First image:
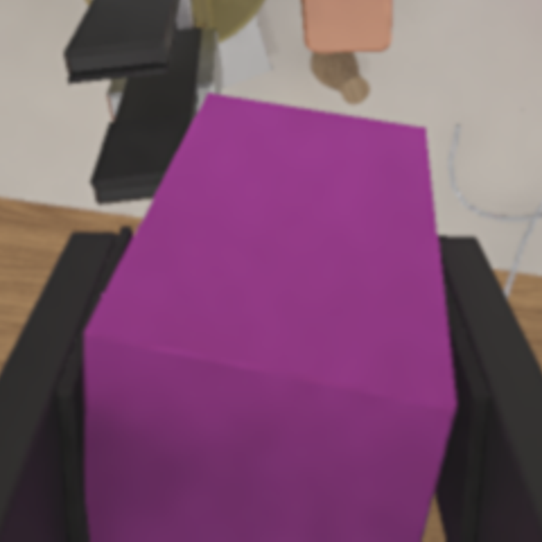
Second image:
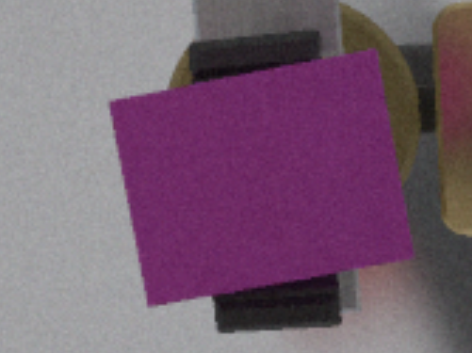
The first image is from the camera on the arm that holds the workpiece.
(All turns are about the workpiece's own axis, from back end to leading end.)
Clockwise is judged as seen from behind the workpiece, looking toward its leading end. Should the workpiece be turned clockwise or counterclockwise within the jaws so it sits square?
Counterclockwise

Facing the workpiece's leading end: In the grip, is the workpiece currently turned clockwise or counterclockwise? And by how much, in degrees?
Counterclockwise, 5°
